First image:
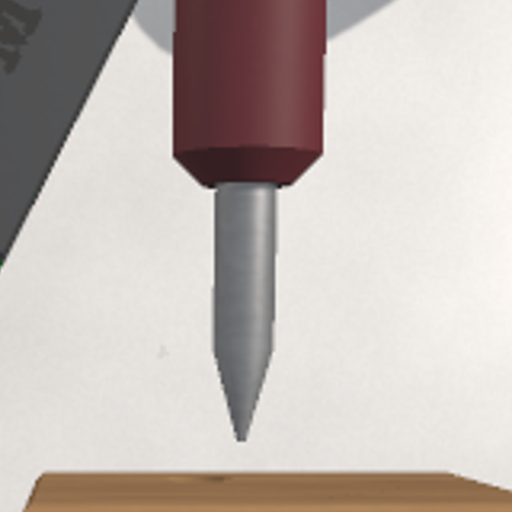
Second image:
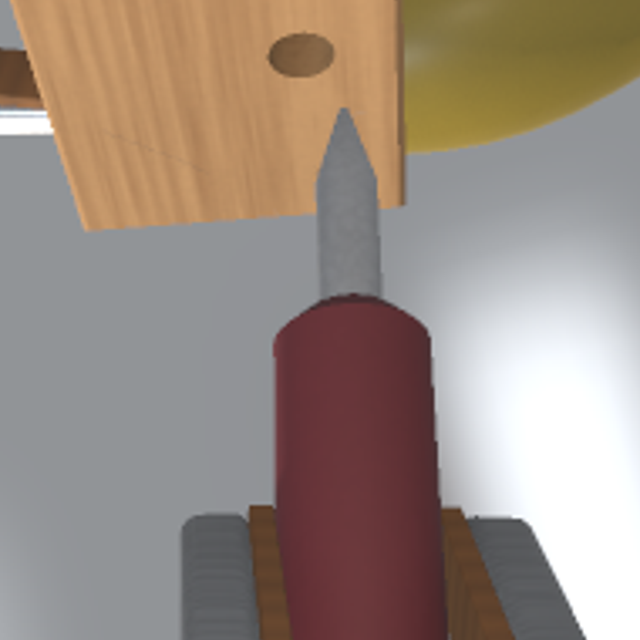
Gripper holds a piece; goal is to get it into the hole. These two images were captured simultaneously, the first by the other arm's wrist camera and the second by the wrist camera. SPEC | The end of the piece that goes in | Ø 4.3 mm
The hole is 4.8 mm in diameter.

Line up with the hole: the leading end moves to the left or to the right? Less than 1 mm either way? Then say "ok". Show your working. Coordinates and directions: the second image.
Leading end at (343, 110), hole at (301, 55)
Gap along the axis ≈ 2.5 mm
Pushed straight in, it lands at (342, 82)
Its miss has a component of 39.5 px to the right
Scale that way ≈ 13.93 px/mm
Offset = 39.5 / 13.93 = 2.8 mm
=> Left

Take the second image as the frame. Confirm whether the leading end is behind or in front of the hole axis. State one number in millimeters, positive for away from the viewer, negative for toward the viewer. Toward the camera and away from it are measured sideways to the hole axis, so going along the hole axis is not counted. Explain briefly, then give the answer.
The second image: leading end at (343, 110), hole at (301, 55)
The first image: leading end at (241, 440), hole at (198, 479)
Let g be the gap along the axis, d the offset away from the second image's camera, and s the offset to the right in the second image
s ≈ 2.8 mm
In the second image it looks 4.0 mm out along the axis: 0.75 g + 0.66 d - 0.01 s = 4.0
In the first image it looks 3.1 mm across the axis (right is positive): 1.0 d - 0.05 s = 3.1
Solving: g = 2.5 mm, d = 3.2 mm
=> +3.2

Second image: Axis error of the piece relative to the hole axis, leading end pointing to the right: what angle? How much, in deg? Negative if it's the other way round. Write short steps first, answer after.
Leading end at (343, 110)
30 mm back along its center line: (356, 483)
If it were straight, that would be at (363, 482)
The difference has a component of 7.1 px to the left
At about 15.83 px/mm, that's 7.1 / 15.83 = 0.4 mm
Its tail end leans asin(0.4 / 30) = 1° that way, so its leading end points to the right
=> +1
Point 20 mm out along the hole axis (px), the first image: (201, 185)
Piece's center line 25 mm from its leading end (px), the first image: (248, 77)
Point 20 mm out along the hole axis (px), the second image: (310, 291)
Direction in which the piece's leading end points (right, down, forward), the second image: [0.02, -0.89, 0.46]
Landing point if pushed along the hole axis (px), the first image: (240, 476)

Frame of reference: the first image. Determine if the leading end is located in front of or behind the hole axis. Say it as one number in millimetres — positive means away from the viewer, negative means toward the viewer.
+3.0

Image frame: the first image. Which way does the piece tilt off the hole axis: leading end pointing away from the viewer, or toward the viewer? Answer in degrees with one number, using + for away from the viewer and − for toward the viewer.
+1
